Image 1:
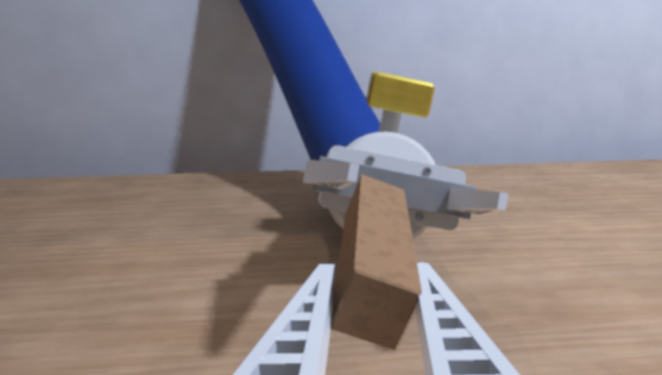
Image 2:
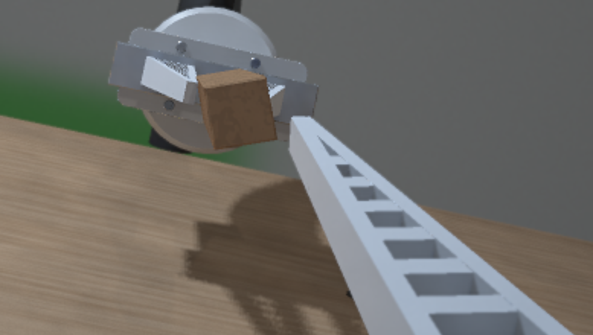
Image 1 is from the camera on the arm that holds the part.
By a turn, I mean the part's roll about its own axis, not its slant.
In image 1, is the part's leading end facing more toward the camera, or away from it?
away
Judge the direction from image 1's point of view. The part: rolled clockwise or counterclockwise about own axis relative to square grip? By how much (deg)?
clockwise, 22°
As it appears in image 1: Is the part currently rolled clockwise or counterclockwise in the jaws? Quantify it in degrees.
clockwise, 22°
